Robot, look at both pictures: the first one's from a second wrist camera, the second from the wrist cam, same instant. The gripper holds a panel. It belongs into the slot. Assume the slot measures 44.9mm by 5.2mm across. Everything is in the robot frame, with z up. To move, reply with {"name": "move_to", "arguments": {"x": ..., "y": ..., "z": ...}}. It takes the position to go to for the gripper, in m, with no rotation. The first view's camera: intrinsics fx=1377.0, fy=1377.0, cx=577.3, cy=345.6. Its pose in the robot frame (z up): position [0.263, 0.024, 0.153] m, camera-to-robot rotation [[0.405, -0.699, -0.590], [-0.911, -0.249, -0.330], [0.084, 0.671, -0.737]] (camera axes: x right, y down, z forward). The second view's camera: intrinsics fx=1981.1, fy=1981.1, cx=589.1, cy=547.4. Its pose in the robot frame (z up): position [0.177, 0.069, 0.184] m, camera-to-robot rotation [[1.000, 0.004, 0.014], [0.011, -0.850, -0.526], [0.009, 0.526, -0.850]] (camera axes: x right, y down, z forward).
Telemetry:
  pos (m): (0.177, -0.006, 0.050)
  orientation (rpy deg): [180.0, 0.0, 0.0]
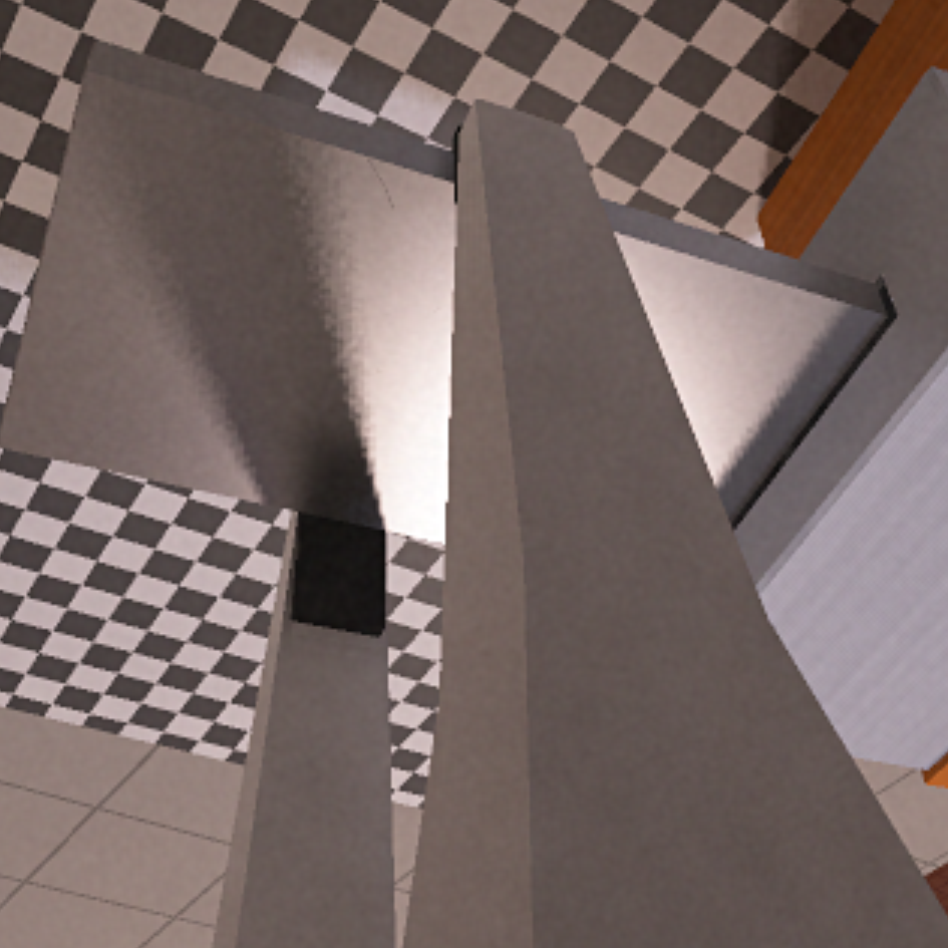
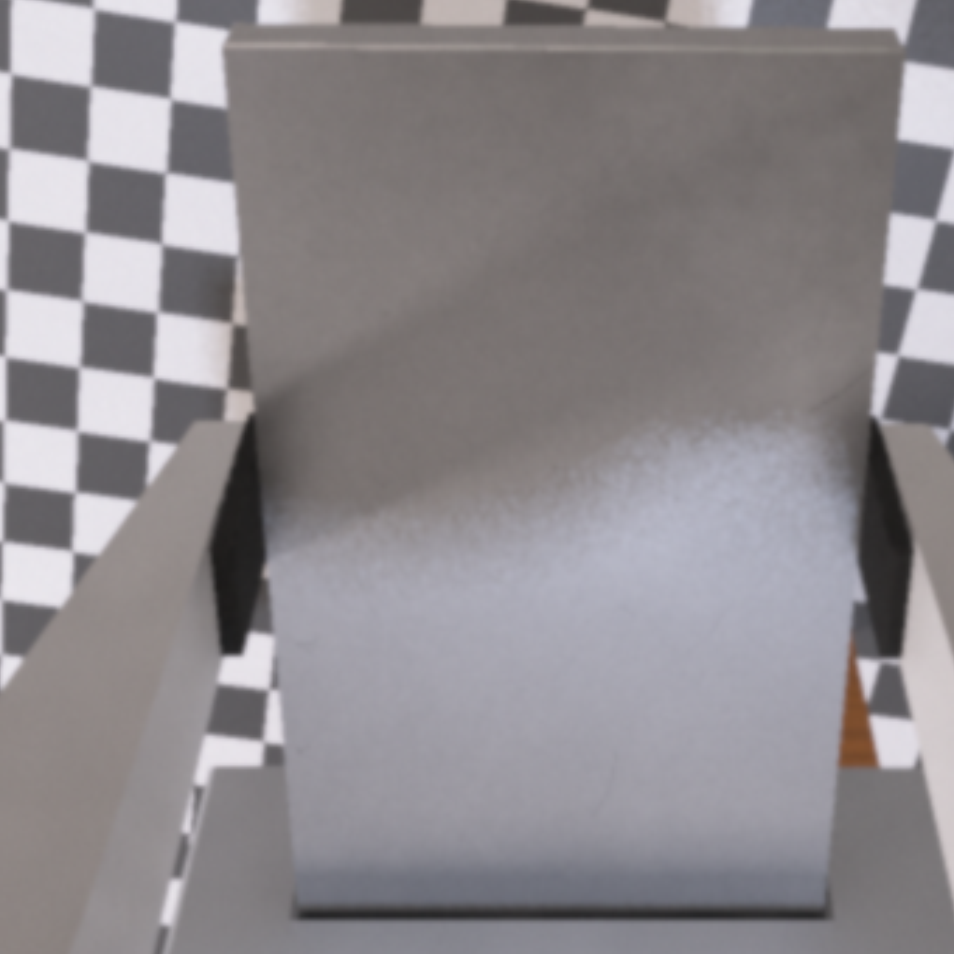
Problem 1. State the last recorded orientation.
[180.0, 0.0, 0.0]
